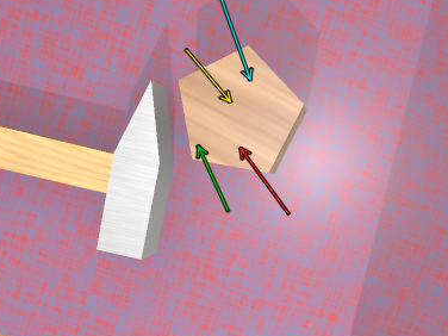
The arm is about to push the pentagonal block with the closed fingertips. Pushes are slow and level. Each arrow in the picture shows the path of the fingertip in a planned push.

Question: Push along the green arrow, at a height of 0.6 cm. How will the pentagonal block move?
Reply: It slides, and turns clockwise by about 20° (seen from above).

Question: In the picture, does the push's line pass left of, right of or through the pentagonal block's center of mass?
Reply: Left of it

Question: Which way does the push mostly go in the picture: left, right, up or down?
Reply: up

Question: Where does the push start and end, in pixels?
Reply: From [228, 210] to [198, 146]
